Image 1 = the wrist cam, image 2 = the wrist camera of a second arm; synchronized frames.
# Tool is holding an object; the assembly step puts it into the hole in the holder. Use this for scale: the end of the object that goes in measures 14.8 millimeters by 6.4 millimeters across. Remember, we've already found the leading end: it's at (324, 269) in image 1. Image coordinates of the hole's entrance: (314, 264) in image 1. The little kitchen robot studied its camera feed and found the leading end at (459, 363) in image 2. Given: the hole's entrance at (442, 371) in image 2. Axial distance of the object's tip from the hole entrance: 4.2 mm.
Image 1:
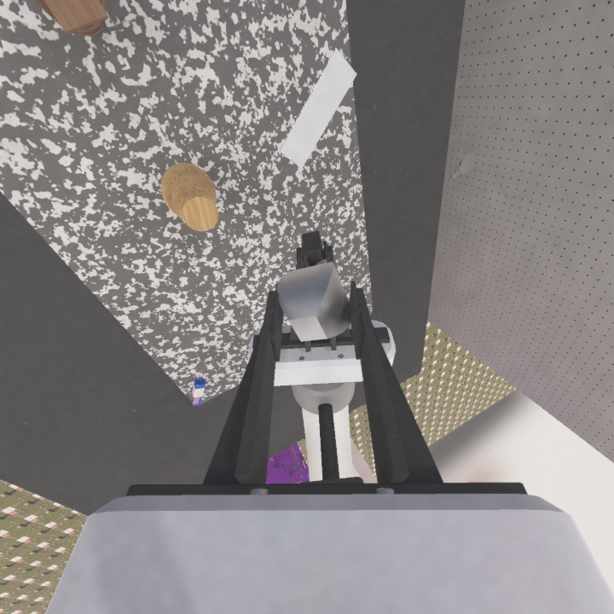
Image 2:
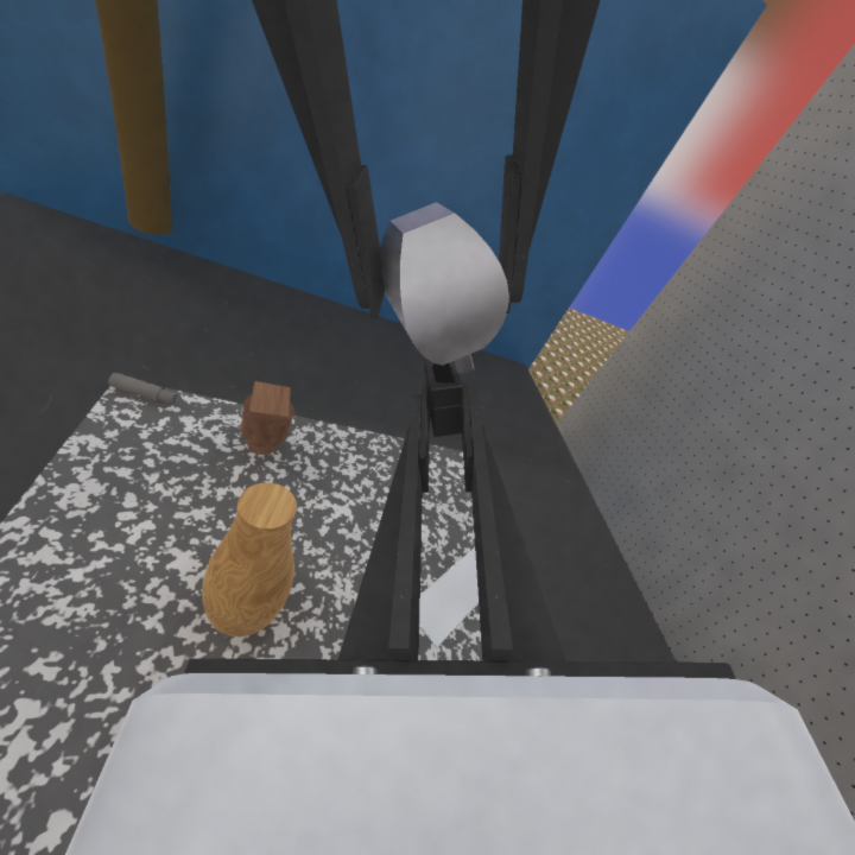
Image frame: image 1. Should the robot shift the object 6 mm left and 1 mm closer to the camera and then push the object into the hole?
Not yet. Tilt the object's tail end 12° right, pivoting on its leading end. Twist it 9° clockwise, as seen from its tail end. Then make that move, and guide it straight in.
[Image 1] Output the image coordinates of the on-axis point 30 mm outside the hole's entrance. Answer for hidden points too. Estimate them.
(315, 295)
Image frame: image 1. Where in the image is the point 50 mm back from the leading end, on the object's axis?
(308, 328)
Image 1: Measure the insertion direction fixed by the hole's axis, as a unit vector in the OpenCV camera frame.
[0.00, -0.67, 0.74]
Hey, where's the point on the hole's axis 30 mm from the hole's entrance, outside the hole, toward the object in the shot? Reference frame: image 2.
(439, 295)
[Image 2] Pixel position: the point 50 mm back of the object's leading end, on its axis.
(421, 220)
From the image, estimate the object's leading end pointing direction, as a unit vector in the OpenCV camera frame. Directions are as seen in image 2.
[0.27, 0.70, 0.66]
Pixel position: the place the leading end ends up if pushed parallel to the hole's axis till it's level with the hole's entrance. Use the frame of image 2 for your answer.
(459, 373)
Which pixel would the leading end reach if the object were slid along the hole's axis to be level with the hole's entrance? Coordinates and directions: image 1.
(324, 265)
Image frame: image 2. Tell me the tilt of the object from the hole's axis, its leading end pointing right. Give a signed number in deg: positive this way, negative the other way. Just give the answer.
+12
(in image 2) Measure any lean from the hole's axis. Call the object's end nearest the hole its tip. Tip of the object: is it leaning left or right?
Right.
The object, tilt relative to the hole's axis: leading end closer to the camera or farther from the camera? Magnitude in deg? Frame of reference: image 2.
Farther, 1°
